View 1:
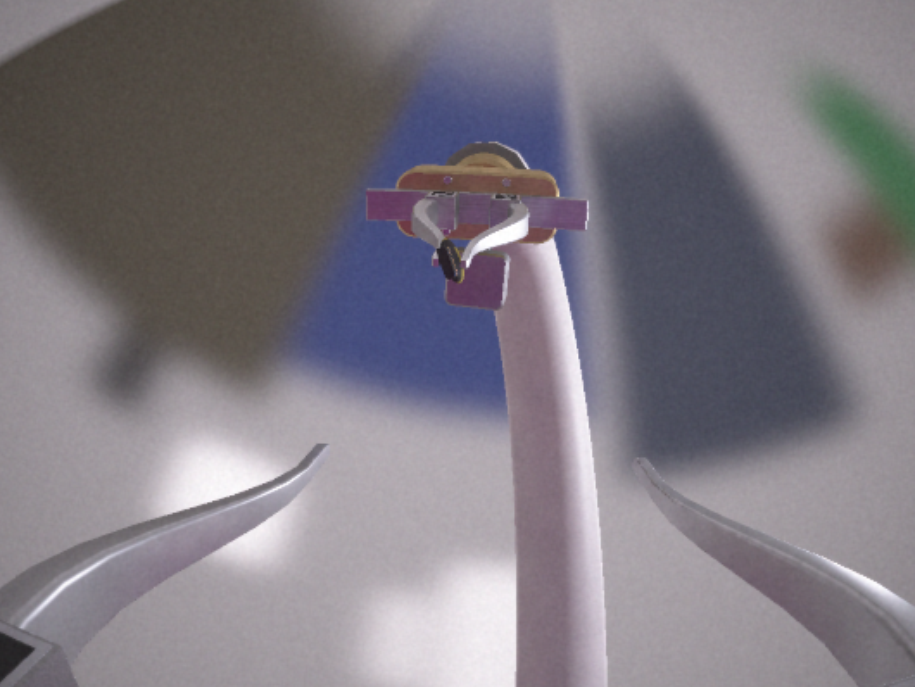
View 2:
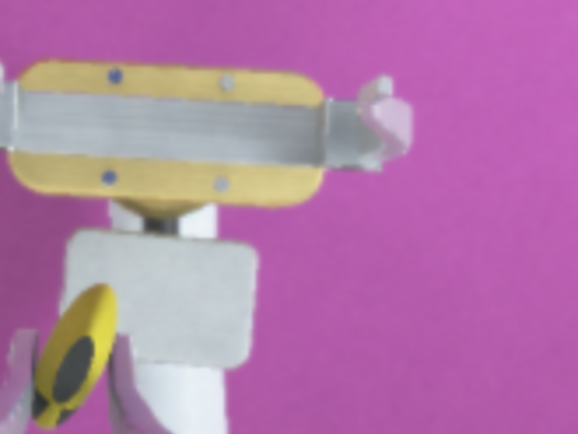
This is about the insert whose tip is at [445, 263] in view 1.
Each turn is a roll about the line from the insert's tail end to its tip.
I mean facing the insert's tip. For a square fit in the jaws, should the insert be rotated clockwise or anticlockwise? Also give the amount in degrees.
22° clockwise

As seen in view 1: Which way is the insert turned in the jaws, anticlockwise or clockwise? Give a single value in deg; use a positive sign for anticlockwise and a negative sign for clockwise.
22

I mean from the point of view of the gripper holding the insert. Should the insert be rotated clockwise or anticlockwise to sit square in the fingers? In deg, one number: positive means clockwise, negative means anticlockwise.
-22

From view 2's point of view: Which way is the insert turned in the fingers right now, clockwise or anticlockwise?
Clockwise
